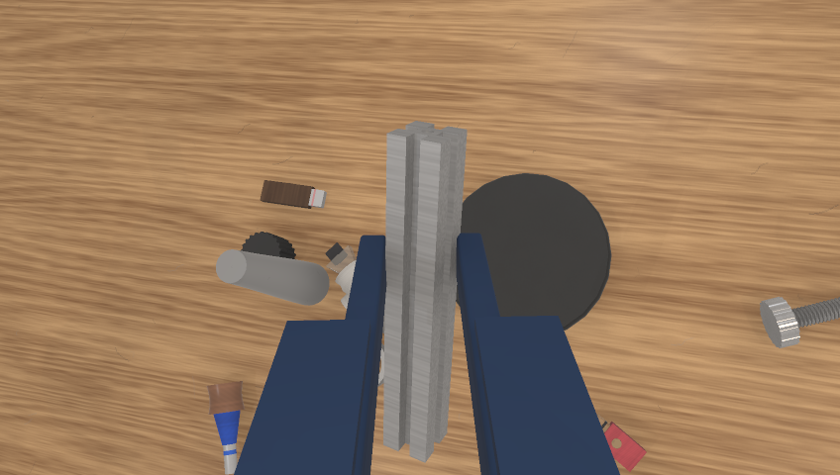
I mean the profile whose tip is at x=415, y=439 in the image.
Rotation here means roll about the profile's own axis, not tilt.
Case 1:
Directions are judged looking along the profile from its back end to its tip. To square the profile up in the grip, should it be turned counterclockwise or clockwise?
counterclockwise

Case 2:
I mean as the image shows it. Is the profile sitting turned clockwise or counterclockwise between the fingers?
clockwise
